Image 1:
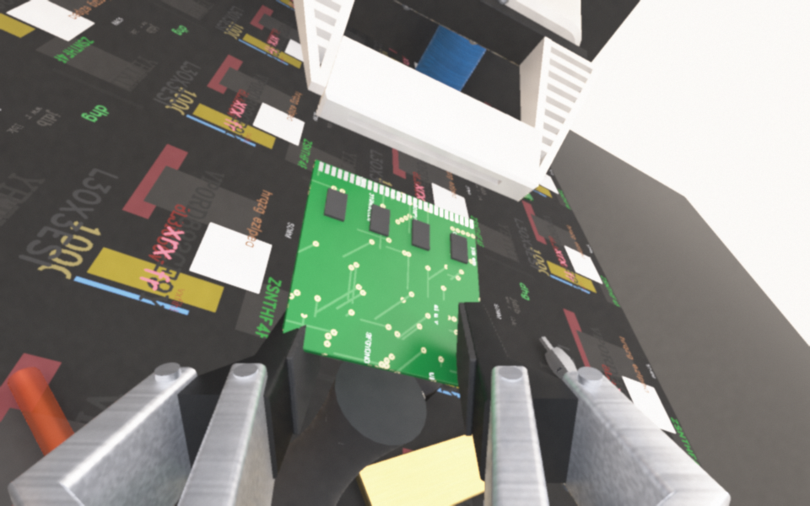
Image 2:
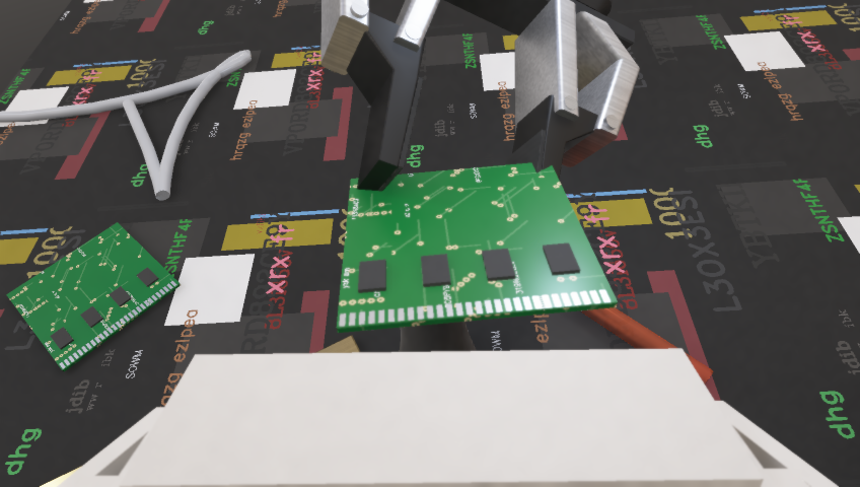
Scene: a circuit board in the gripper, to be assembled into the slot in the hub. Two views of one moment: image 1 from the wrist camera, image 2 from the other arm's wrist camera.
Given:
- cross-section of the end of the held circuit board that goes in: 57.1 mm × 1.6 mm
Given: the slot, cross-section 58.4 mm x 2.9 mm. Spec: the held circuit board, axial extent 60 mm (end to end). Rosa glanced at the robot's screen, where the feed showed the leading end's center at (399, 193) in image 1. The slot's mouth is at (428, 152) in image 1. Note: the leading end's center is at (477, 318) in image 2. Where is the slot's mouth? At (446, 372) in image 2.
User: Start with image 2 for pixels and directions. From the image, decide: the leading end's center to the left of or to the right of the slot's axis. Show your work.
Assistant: Leading end at (477, 318), slot at (446, 372)
Gap along the axis ≈ 19.0 mm
Pushed straight in, it lands at (485, 381)
Its miss has a component of 38.5 px right
Scale that way ≈ 5.8 px/mm
Offset = 38.5 / 5.8 = 6.6 mm
Final answer: Right
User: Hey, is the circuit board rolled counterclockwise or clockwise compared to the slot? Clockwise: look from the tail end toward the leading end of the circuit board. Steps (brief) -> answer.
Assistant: Across its leading end, its midline runs from (341, 330) to (613, 305)
Matched to the slot, that would run from (340, 325) to (612, 310)
So it's rolled about 3° clockwise
Final answer: Clockwise
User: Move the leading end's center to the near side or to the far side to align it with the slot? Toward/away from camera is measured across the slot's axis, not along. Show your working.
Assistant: Image 2: leading end at (477, 318), slot at (446, 372)
Image 1: leading end at (399, 193), slot at (428, 152)
Let g be the gap along the axis, d the offset away from image 2's camera, and s the offset to the right in image 2
s ≈ 6.6 mm
In image 2 it looks 10.6 mm out along the axis: 0.64 g - 0.76 d + 0.04 s = 10.6
In image 1 it looks 14.2 mm out along the axis: 0.76 g + 0.58 d - 0.27 s = 14.2
Solving: g = 19.1 mm, d = 2.5 mm
Final answer: Near side
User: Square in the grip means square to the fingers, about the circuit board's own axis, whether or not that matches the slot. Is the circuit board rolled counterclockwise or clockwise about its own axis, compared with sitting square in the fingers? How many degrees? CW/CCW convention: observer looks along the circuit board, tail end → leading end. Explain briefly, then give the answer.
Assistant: Across its leading end, its midline runs from (341, 330) to (613, 305)
Square in the fingers, that would run from (348, 278) to (590, 352)
So it's rolled about 29° clockwise
Final answer: 29 deg clockwise
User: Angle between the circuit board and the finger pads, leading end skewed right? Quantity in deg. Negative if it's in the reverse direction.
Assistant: -1
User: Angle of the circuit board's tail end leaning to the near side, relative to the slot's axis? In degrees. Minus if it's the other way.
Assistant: 9
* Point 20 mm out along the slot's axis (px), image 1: (420, 200)
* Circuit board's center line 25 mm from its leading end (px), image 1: (396, 256)
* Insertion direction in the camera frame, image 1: [0.15, -0.87, 0.47]
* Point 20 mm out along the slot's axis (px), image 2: (443, 307)
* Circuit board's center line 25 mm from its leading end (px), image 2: (464, 244)
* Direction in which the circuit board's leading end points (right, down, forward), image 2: [0.06, 0.59, -0.80]
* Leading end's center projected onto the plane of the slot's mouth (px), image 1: (407, 147)
